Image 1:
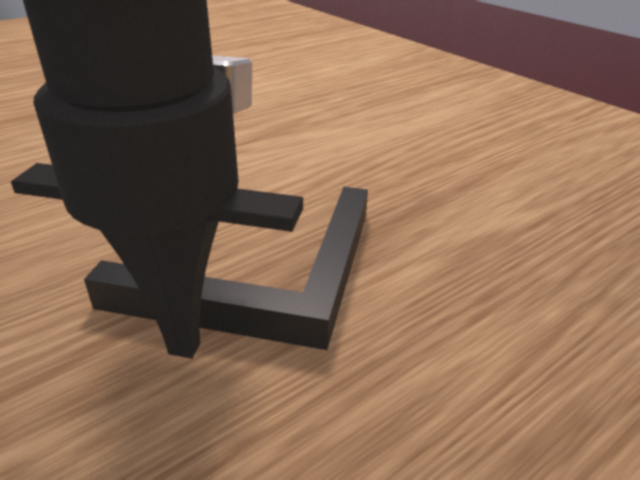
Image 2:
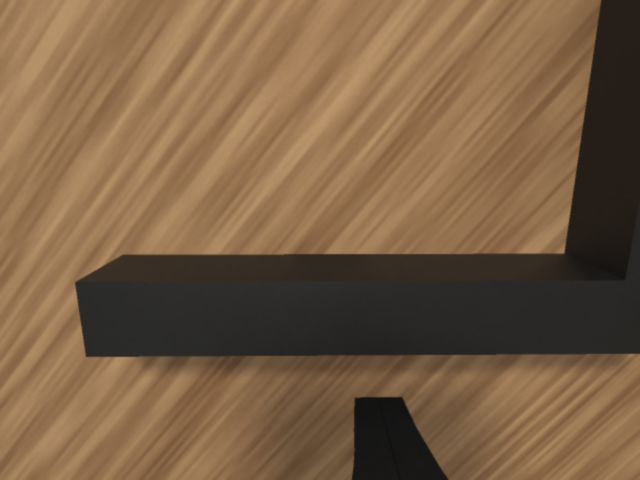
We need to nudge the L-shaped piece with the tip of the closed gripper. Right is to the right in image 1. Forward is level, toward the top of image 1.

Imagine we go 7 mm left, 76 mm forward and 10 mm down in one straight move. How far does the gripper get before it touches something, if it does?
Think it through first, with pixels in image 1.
Path of the gripper's tip: (184, 351) to (201, 268)
Height above the table: 8 mm to -2 mm
After 19 mm, a finger hits the L-shaped piece at (175, 294).
Answer: About 19 mm
